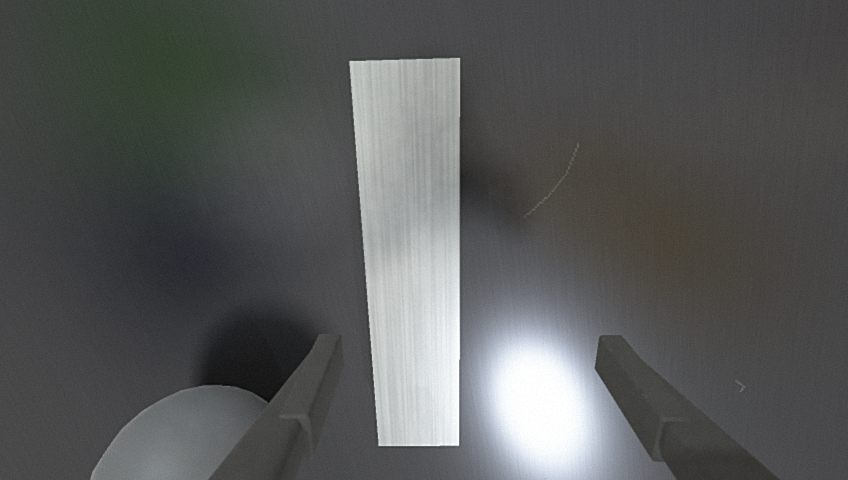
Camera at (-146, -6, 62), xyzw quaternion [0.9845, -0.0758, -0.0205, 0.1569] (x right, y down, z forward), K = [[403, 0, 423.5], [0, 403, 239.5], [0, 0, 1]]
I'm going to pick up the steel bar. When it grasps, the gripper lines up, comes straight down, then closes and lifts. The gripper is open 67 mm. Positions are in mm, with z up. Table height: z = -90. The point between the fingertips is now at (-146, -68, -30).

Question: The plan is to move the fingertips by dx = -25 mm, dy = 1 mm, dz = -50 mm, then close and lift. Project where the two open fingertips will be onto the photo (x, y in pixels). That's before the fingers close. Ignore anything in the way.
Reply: (305, 283) and (478, 283)

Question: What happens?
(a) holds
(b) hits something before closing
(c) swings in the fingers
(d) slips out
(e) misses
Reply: a

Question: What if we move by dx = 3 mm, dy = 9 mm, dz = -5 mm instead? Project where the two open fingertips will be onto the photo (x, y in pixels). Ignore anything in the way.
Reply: (350, 311) and (600, 311)

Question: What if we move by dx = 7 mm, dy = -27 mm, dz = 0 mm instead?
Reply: (386, 429) and (622, 431)

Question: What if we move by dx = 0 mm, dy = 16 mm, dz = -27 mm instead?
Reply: (349, 259) and (561, 259)

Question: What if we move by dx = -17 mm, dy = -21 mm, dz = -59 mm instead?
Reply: (344, 319) and (502, 319)

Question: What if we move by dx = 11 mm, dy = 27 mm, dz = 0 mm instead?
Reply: (361, 249) and (638, 249)

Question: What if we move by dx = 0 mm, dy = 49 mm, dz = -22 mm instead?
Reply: (321, 158) and (561, 157)
